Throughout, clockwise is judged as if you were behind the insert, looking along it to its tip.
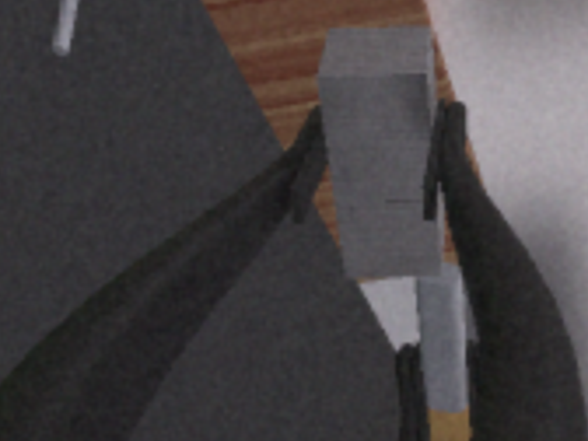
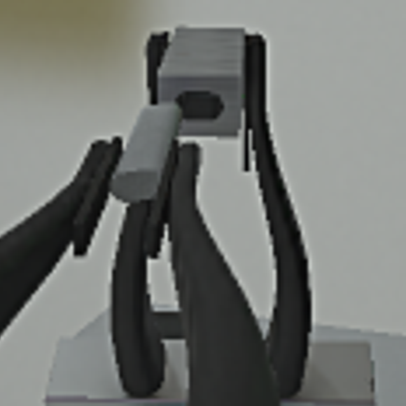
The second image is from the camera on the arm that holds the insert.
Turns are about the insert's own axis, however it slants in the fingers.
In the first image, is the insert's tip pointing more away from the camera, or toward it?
toward
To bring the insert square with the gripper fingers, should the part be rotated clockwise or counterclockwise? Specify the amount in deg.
clockwise, 10.3 deg
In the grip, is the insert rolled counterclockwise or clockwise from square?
counterclockwise
